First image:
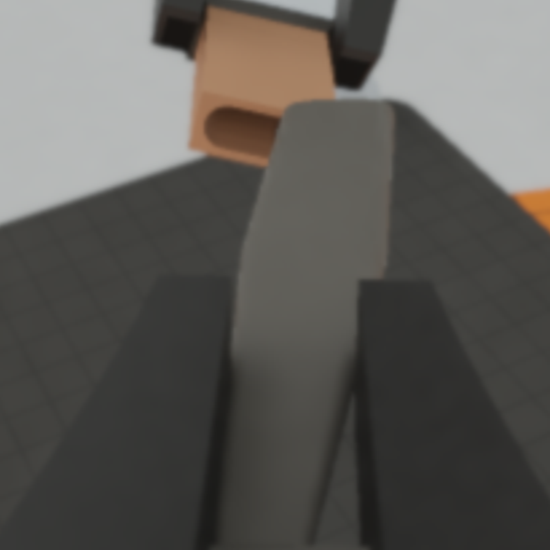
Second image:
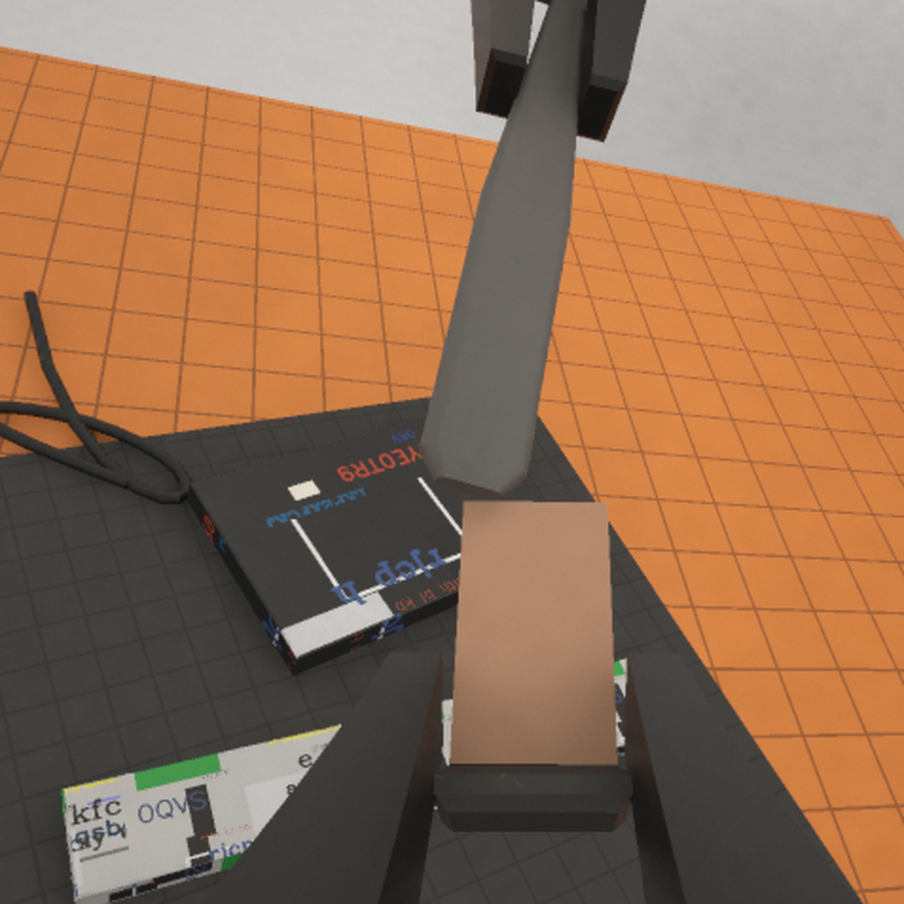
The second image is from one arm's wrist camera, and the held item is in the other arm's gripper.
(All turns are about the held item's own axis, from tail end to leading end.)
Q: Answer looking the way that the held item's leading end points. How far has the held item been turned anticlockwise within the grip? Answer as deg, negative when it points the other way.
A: 4
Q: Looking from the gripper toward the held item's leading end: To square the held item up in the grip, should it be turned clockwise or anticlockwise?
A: Clockwise
